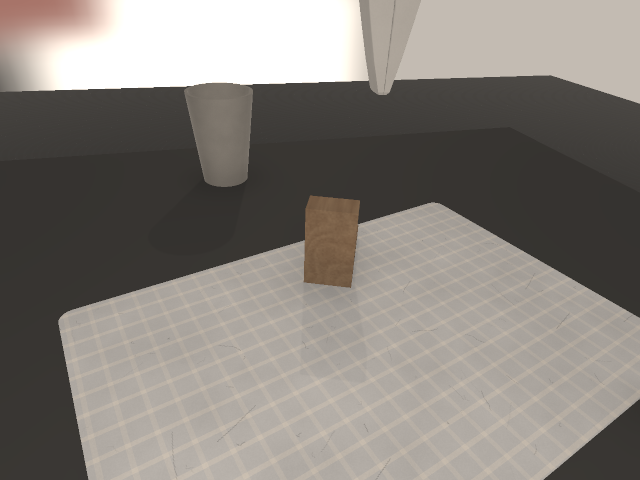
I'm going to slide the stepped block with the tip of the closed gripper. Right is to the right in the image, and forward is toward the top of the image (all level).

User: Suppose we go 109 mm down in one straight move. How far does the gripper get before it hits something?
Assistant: About 85 mm
